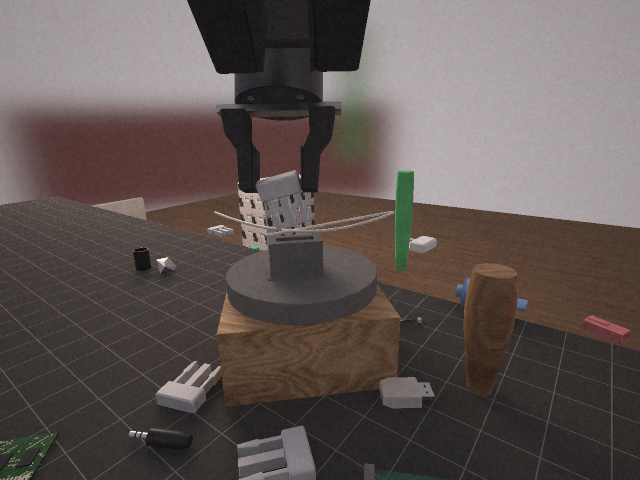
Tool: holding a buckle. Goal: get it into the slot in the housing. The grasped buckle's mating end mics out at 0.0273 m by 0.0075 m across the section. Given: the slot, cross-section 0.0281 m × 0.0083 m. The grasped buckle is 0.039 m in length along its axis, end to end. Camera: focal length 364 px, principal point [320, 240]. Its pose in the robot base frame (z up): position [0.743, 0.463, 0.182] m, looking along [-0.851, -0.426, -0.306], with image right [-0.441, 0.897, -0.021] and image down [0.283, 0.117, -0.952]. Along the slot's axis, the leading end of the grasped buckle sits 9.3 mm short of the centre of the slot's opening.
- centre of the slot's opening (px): [294, 238]
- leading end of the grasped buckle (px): [293, 224]
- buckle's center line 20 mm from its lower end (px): [285, 201]
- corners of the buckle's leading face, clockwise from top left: [278, 226], [309, 218], [308, 223], [277, 231]
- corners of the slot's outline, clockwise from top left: [276, 238], [312, 235], [314, 239], [276, 241]
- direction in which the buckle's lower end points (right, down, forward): [0.28, 0.83, 0.47]

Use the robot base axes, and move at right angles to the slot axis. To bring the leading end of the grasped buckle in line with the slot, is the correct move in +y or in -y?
+y

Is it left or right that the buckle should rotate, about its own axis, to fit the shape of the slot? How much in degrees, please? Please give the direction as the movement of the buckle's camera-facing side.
11 degrees right

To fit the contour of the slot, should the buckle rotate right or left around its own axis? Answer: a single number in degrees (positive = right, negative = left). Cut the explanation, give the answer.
11

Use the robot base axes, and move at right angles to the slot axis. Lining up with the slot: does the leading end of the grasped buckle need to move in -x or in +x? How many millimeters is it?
4.4 mm +x

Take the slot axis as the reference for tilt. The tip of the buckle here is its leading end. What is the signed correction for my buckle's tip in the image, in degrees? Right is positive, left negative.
-16°

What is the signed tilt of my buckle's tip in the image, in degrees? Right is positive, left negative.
16°

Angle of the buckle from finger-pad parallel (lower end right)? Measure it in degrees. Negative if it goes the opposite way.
15

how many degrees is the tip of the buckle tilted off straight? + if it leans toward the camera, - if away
-11°

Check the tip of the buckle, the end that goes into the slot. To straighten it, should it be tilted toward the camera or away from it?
Toward the camera

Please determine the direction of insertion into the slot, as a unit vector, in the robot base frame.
[0.00, 0.00, -1.00]

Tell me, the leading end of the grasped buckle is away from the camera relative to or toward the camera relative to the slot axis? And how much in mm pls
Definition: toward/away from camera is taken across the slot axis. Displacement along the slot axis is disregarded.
Can't tell exactly from this view: probably between 4.0 mm toward and 7.0 mm away. I'd look again from closer, or from another side.

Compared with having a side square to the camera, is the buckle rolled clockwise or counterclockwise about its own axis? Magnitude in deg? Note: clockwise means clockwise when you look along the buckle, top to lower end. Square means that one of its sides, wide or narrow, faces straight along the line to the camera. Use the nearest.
13 degrees clockwise

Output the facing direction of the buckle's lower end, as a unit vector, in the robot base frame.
[-0.29, 0.15, -0.94]
